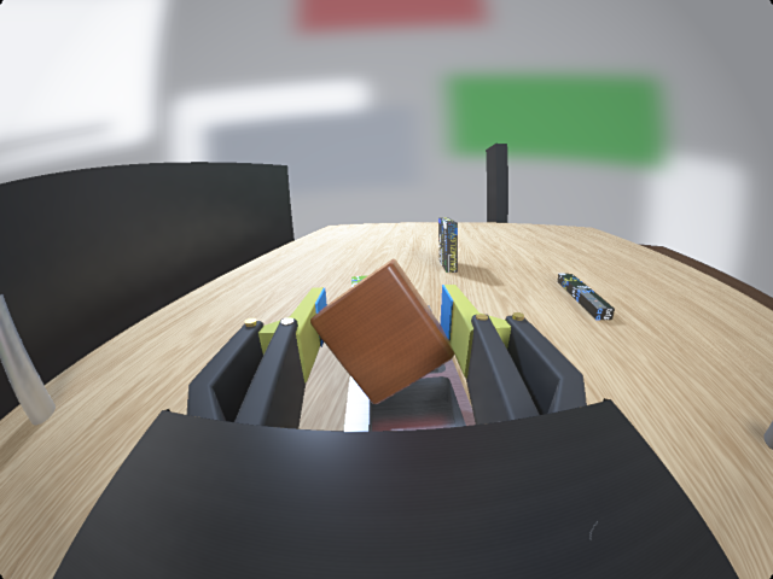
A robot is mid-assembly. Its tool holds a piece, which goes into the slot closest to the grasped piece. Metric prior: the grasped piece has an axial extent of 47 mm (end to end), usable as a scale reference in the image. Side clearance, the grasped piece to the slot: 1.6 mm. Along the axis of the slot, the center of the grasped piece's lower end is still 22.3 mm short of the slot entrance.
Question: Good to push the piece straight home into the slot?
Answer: Not yet. Swing the piece's top 33.0° right and 10.1° towards the camera, pivoting on its bottom. Move the piece 4.8 mm towards the camera. Then push it straight in.

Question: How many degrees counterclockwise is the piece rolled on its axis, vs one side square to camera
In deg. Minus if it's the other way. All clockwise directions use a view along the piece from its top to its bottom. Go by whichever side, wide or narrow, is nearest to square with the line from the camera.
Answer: -11.8
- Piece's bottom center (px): x=412, y=364
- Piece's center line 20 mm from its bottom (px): x=388, y=332
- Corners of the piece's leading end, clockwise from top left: x=381, y=369, x=442, y=330, x=454, y=357, x=374, y=405
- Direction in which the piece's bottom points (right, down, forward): [0.57, 0.81, 0.09]
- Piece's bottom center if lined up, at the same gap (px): x=413, y=370
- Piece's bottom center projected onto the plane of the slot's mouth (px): x=412, y=399
